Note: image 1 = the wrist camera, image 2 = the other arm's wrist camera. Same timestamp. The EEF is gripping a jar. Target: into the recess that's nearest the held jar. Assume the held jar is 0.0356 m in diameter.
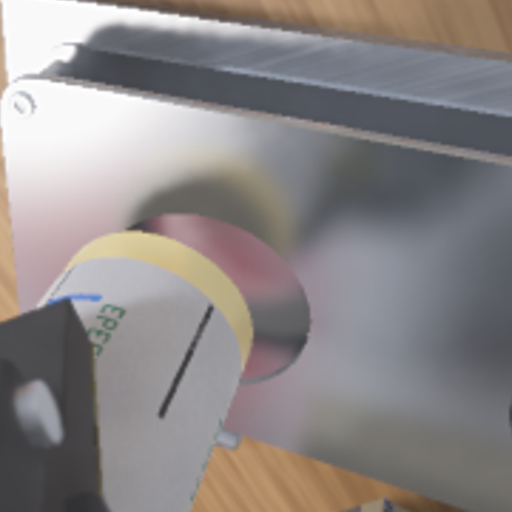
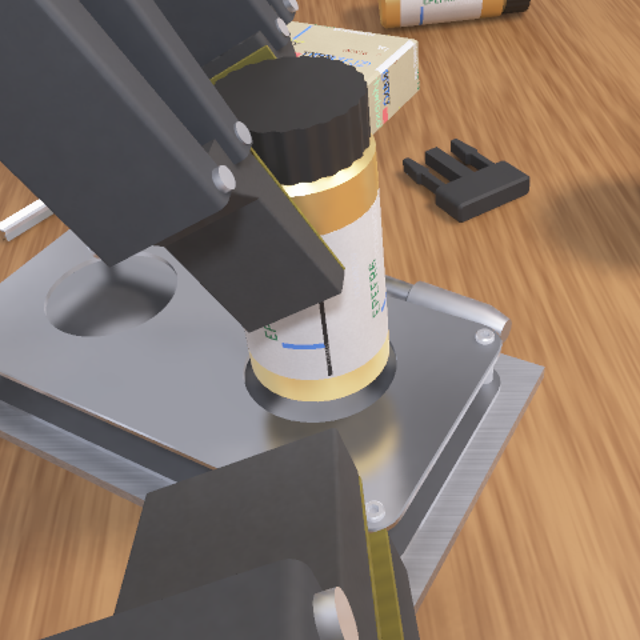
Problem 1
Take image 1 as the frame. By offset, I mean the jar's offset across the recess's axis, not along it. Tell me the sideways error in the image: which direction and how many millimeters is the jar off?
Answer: Left, 7 mm

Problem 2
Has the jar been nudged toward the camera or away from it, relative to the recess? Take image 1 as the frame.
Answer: Toward it
